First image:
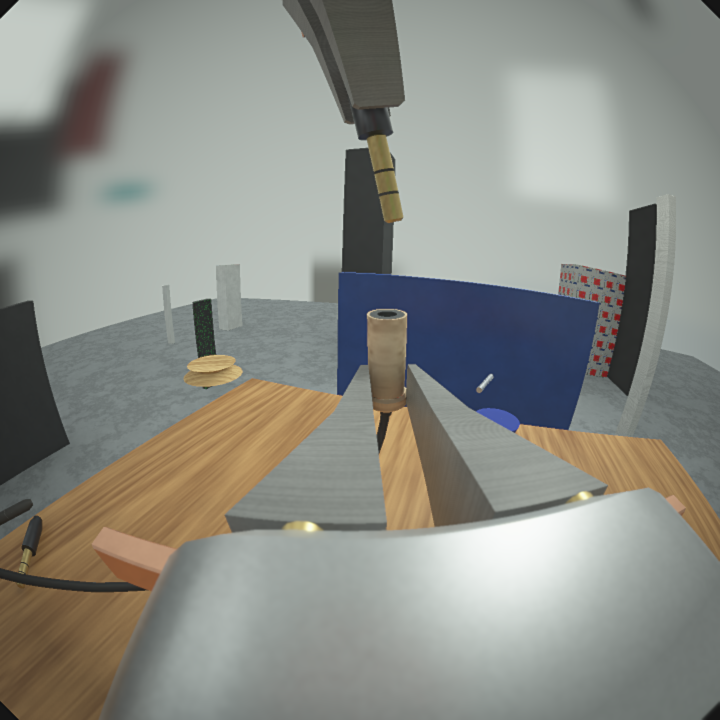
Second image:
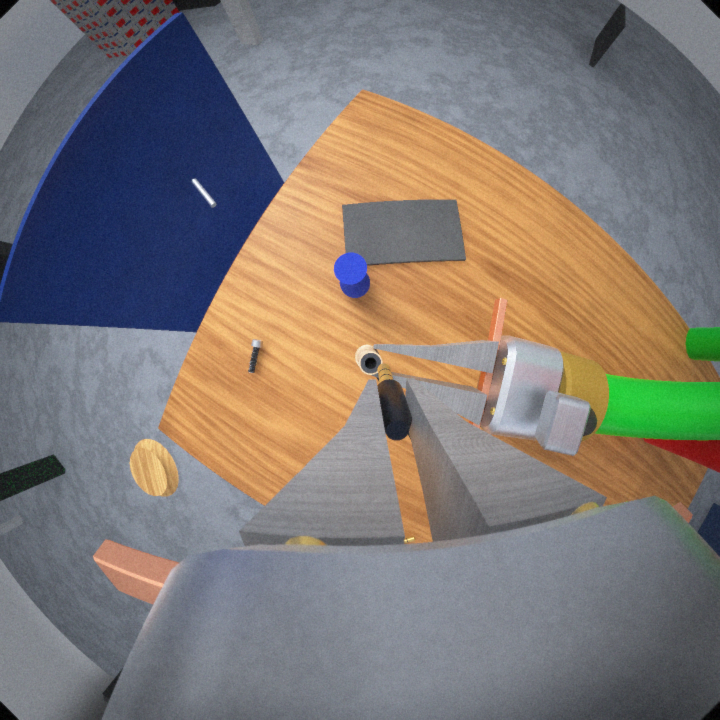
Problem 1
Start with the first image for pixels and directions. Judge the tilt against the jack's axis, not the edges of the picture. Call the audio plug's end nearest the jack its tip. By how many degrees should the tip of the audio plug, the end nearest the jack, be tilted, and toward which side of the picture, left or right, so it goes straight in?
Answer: 10° to the left
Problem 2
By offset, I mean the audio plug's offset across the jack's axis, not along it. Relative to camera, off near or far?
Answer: Near
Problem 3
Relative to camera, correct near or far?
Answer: Far
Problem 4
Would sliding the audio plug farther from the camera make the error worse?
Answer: No
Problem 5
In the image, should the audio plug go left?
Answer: Yes
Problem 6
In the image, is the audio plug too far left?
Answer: No
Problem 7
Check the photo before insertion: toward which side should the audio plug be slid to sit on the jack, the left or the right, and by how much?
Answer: The left, 2.6 mm
